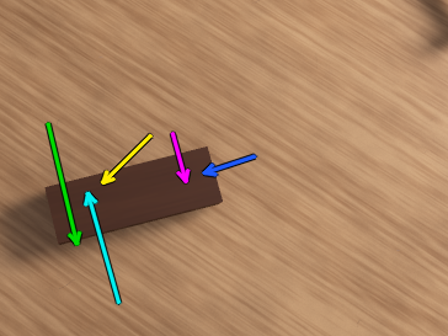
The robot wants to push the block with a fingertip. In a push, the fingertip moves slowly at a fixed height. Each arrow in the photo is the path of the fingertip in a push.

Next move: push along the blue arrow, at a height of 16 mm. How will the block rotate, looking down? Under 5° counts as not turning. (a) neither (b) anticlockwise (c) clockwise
a
